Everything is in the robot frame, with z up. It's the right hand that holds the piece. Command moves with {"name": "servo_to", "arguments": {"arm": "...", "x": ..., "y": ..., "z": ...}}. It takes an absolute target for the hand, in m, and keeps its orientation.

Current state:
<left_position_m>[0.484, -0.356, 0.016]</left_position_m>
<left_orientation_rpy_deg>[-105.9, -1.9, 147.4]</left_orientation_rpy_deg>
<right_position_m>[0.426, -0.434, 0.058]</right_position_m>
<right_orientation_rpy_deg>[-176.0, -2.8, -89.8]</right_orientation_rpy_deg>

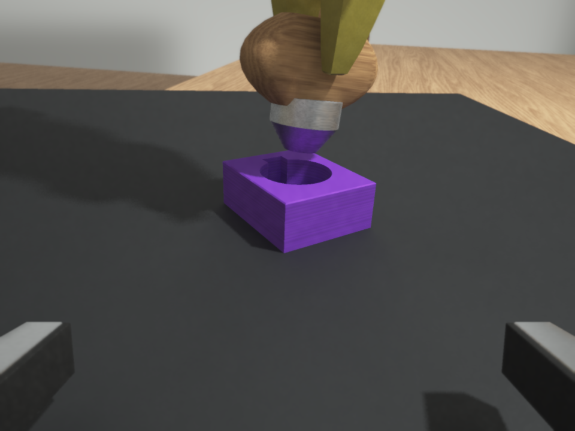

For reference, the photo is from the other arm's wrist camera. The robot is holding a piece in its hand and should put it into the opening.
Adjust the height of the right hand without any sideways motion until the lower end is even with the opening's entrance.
{"name": "servo_to", "arguments": {"arm": "right", "x": 0.426, "y": -0.434, "z": 0.049}}
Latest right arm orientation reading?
[-176.0, -2.8, -89.8]
